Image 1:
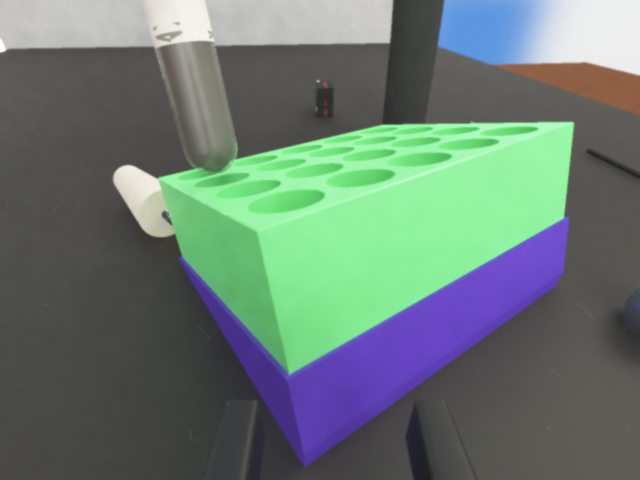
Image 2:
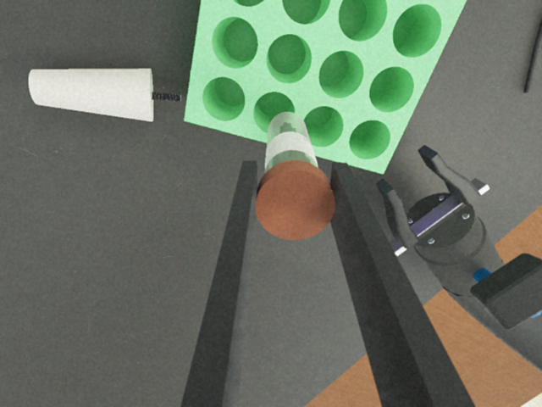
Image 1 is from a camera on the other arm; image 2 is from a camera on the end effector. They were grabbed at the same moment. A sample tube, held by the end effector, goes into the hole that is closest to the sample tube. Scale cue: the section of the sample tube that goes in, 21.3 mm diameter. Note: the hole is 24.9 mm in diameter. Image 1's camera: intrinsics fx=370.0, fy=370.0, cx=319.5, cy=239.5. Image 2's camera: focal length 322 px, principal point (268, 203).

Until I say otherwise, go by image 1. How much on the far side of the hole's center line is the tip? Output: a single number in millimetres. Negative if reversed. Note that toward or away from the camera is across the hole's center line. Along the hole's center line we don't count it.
-9.5

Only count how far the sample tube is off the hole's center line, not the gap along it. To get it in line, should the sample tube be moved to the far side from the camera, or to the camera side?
To the far side from the camera, 9.5 mm.

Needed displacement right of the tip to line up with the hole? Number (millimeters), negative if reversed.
1.4

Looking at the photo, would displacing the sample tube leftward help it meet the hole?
No
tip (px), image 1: (217, 172)
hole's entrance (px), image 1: (222, 179)
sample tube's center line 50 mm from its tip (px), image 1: (183, 39)
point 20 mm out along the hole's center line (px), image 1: (211, 134)
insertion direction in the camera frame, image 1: [0.15, 0.92, 0.37]
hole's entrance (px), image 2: (274, 113)
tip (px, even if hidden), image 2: (286, 126)
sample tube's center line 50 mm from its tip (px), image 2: (289, 156)
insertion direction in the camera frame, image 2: [0.02, -0.48, 0.88]
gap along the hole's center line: 5.1 mm
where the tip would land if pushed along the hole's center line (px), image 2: (286, 124)
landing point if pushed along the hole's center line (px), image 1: (220, 184)

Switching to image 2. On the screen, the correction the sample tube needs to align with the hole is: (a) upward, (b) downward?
(a) upward

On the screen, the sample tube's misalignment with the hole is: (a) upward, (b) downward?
(b) downward
